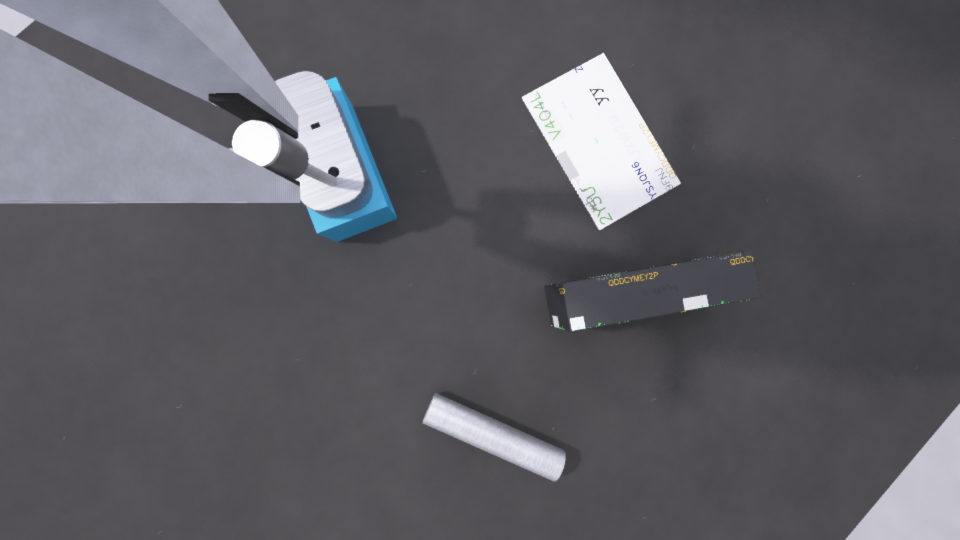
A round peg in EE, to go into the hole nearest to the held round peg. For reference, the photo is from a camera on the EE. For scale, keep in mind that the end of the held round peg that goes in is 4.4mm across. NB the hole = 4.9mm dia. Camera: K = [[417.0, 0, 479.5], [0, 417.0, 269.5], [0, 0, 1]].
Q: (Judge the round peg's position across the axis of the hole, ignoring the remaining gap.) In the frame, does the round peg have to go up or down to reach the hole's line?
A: It has to go up in the frame.
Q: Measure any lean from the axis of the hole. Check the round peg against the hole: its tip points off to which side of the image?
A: Right
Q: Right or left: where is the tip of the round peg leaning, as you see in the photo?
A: right
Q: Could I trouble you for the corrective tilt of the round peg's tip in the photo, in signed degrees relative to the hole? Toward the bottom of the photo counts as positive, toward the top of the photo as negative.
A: +6°
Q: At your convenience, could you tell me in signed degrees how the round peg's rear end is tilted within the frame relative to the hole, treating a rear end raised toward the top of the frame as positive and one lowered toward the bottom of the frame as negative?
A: -6°
